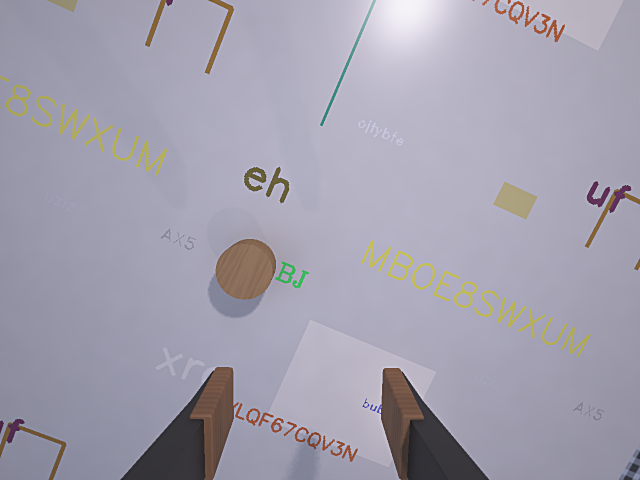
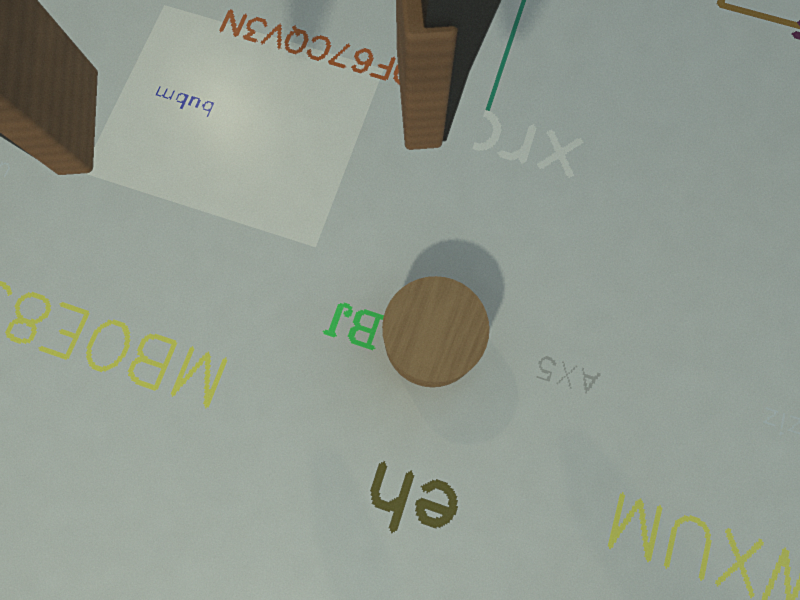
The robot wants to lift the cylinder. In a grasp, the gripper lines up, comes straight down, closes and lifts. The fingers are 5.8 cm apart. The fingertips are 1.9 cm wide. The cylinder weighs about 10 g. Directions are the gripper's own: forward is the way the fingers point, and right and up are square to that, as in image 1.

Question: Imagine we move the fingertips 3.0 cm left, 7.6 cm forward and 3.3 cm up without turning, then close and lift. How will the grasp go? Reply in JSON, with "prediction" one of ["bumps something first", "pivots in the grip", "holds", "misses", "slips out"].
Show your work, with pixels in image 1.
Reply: Open fingertips: [206, 269] and [307, 270]
Their height above the table: 1.4 cm
Way in: clear.
The fingers overlap it by 0.8 cm from their tips.
Width at the pads: 3.0 cm
Once gripped, the pads press on it head-on.
Weight: about 10 g
Center of mass: [247, 268], 0.0 cm horizontally from the middle of where it's gripped
The pads can hold that.
Answer: {"prediction": "holds"}

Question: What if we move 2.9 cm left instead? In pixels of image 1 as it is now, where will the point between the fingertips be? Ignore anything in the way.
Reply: [234, 393]

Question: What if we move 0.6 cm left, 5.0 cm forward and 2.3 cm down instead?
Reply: [297, 384]

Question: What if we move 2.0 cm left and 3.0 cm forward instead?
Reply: [266, 359]
